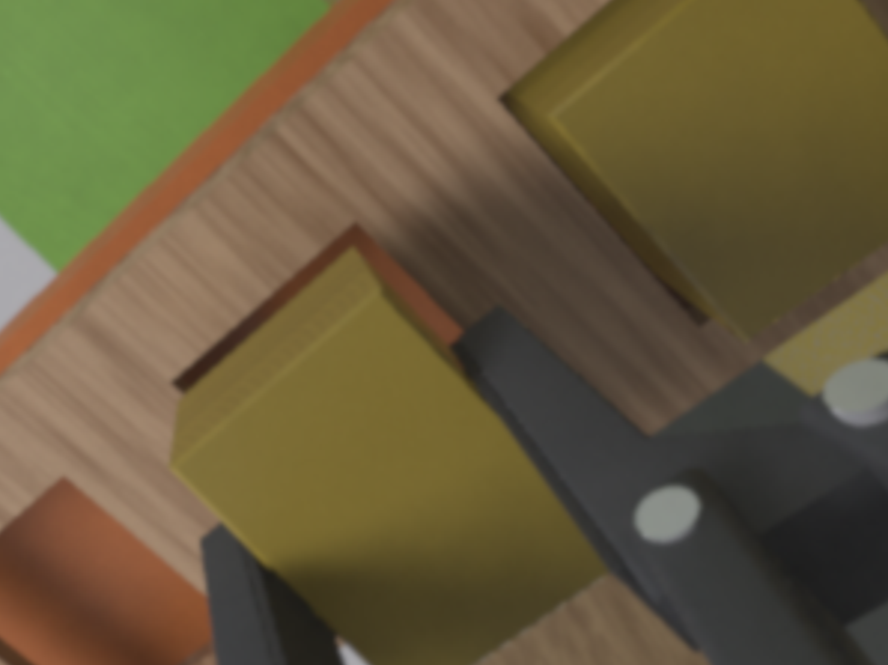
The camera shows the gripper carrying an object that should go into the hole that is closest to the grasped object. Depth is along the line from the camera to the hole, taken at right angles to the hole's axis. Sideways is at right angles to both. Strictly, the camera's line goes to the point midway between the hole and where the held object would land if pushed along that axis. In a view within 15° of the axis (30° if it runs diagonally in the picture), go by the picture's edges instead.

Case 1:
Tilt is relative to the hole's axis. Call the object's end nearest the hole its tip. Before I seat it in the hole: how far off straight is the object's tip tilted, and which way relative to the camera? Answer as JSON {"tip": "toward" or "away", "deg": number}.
{"tip": "away", "deg": 11}

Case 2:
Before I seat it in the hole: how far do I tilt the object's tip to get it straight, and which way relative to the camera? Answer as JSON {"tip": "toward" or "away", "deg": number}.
{"tip": "toward", "deg": 11}

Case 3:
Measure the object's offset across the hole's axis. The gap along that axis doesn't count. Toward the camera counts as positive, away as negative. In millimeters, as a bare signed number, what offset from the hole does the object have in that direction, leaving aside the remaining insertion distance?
2.3

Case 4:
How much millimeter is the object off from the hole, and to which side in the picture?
0.9 mm to the left

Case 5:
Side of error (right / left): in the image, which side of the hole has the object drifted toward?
Left

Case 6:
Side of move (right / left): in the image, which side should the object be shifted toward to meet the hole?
Right
